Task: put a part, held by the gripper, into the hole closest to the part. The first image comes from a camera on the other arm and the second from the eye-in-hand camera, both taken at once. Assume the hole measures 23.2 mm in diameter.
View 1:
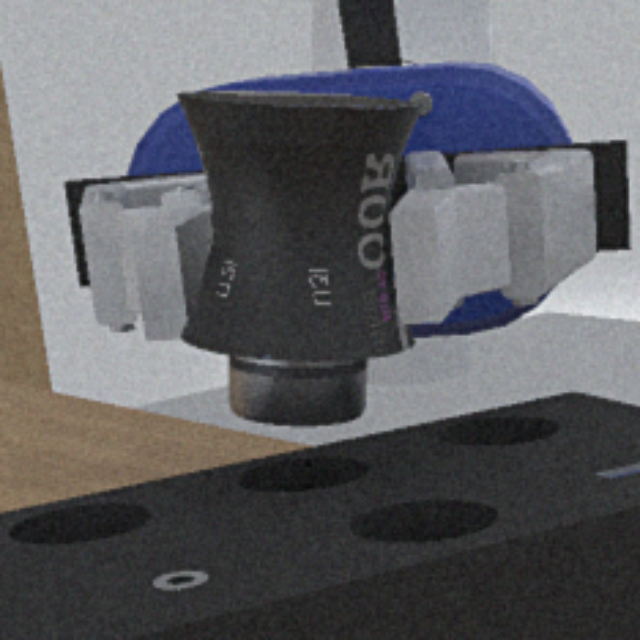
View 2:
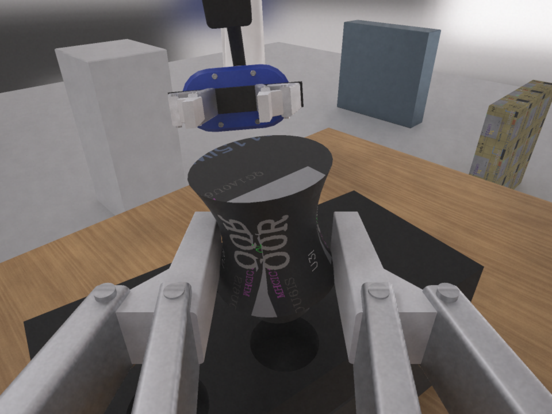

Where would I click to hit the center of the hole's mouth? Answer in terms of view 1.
(303,474)
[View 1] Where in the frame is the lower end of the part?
(297,411)
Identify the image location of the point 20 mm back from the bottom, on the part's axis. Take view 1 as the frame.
(299,290)
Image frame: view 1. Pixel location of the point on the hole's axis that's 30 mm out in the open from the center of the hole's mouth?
(284,300)
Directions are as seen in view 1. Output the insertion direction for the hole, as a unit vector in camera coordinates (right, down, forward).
[0.07, 0.94, 0.34]
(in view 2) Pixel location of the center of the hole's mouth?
(284,340)
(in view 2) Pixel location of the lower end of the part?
(280,297)
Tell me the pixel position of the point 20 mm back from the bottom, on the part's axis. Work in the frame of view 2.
(273,250)
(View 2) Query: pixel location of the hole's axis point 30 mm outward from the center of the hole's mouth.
(285,273)
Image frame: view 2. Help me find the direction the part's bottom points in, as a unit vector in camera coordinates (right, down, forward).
[0.12, 0.84, 0.53]
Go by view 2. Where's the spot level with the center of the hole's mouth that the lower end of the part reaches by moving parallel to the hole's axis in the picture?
(280,323)
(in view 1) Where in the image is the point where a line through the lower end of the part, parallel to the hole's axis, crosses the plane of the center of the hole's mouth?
(305,484)
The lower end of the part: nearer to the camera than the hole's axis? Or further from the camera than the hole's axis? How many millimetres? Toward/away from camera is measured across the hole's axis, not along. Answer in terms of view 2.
7.2 mm further
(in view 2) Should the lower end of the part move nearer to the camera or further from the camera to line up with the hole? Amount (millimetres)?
7.2 mm nearer
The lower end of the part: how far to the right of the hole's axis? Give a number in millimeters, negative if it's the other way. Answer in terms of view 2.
-1.5
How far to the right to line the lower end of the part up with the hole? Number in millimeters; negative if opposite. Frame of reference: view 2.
1.5
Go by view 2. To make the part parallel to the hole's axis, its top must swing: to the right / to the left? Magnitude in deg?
7° right
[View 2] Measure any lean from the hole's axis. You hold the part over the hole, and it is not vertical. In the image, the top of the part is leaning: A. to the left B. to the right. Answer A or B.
A
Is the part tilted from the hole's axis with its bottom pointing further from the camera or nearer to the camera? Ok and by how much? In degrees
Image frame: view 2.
0°
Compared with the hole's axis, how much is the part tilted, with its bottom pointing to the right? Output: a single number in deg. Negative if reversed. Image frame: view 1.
-7
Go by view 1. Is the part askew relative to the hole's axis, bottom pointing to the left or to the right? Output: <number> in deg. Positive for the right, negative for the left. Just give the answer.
-7
